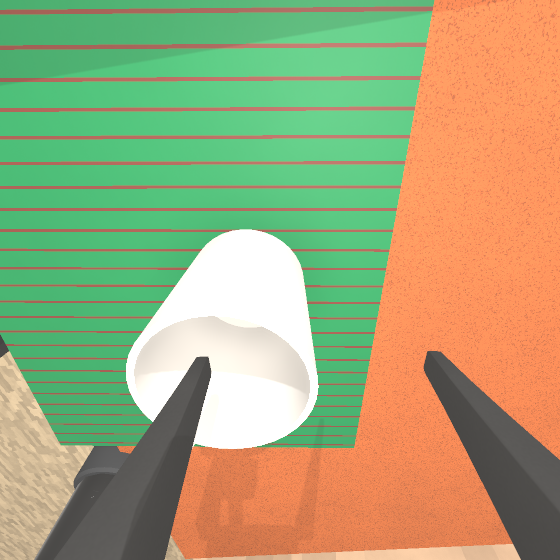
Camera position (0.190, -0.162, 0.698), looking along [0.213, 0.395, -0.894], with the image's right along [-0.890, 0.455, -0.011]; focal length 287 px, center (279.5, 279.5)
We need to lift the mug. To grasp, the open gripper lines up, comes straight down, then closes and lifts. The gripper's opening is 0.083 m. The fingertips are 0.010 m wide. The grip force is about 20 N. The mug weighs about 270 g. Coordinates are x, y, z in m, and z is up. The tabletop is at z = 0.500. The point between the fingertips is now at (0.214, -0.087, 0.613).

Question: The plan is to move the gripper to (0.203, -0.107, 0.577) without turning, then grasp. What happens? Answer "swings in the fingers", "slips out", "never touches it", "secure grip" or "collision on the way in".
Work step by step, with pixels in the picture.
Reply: Open fingertips: (223, 271) and (403, 265)
Their height above the table: 0.077 m
Way in: a finger hits the mug at (211, 310).
Answer: collision on the way in
